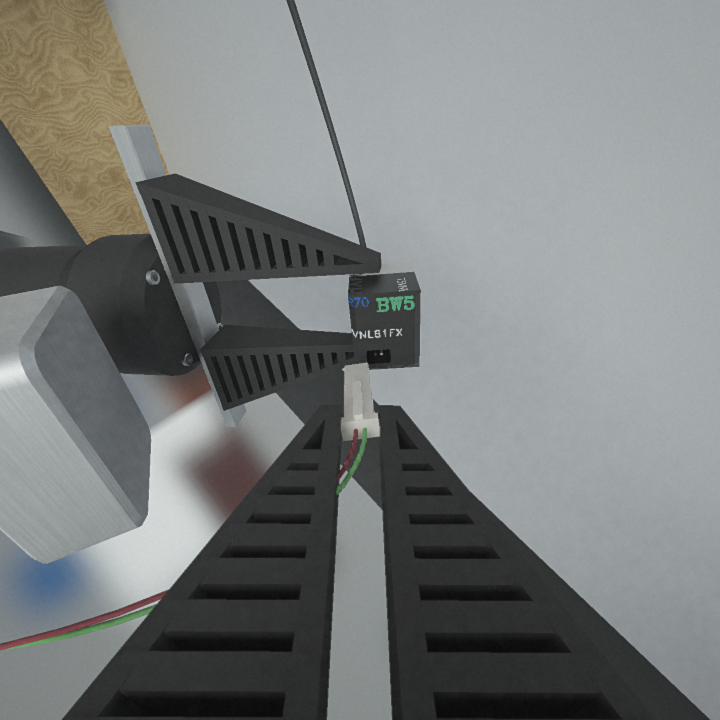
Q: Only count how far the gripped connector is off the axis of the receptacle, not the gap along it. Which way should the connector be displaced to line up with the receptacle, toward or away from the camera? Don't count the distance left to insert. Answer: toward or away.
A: away

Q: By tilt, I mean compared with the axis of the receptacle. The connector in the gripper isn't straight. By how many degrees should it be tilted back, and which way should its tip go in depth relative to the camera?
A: 9°, tip toward the camera

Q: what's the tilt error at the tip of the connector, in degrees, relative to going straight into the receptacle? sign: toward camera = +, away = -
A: -9°

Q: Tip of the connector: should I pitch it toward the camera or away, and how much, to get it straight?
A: Toward, 9°

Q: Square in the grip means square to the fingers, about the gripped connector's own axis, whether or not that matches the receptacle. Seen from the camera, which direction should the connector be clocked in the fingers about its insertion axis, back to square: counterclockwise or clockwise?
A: clockwise

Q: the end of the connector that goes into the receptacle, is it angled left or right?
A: left

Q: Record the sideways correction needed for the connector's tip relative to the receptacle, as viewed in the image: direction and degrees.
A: Right, 2°

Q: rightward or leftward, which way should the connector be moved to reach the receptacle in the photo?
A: rightward

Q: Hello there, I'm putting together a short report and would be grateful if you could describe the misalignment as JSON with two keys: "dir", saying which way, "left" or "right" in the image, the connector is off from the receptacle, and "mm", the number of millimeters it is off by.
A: {"dir": "left", "mm": 6.8}

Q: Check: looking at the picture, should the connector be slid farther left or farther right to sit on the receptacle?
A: Farther right
